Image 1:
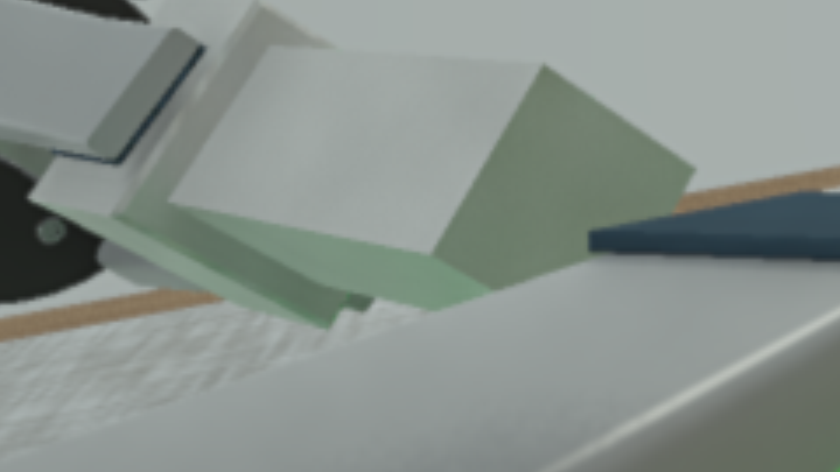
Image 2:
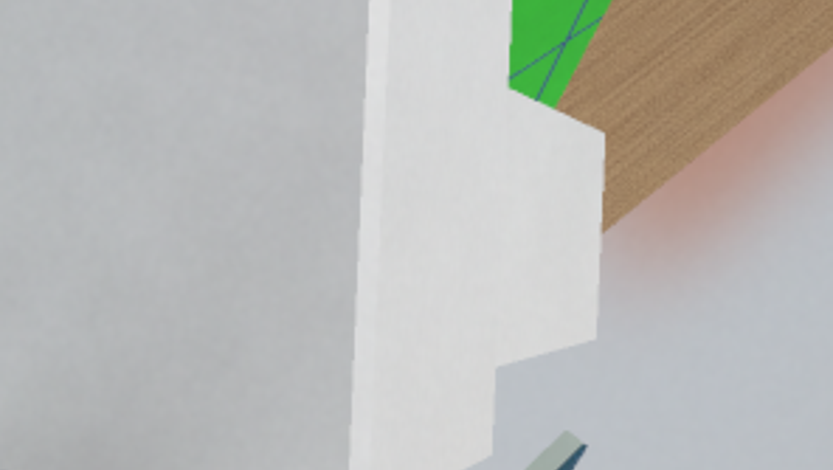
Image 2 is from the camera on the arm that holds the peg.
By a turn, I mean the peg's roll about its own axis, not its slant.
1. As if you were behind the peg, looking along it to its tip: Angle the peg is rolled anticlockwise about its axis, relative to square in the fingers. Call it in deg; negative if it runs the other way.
-3

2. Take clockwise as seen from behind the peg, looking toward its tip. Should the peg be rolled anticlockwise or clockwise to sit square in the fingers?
anticlockwise
